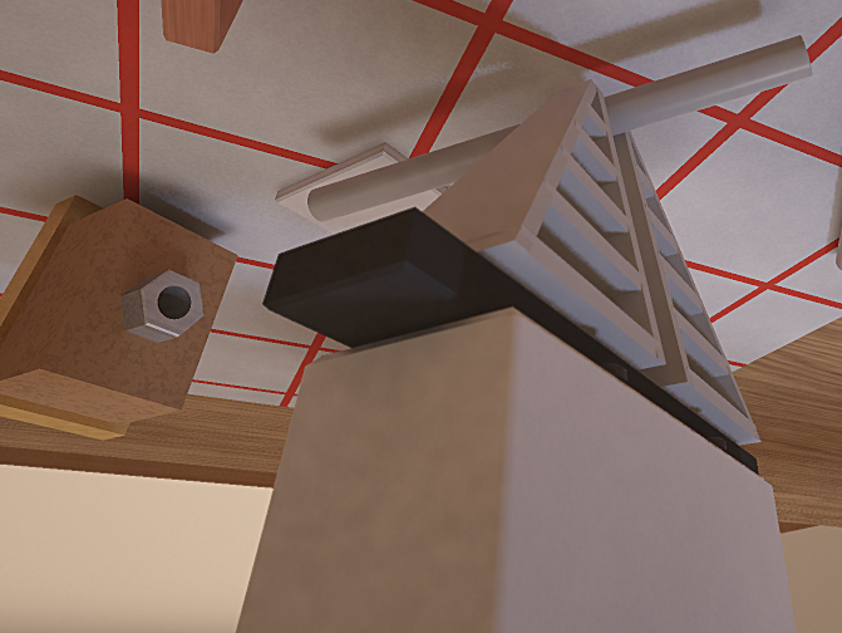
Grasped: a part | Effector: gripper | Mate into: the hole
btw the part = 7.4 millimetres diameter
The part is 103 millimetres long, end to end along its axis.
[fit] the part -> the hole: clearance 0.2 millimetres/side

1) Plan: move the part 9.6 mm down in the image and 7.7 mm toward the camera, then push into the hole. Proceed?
No. Tilt the part's back end 2° up in the image and 5° toward the camera, pivoting on its tip. Then make that move, and push it straight in.
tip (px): (320, 205)
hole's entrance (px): (174, 302)
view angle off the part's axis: 51°
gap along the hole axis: 42.3 mm
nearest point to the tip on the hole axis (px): (309, 257)
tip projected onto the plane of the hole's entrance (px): (190, 253)
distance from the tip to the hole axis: 12.3 mm
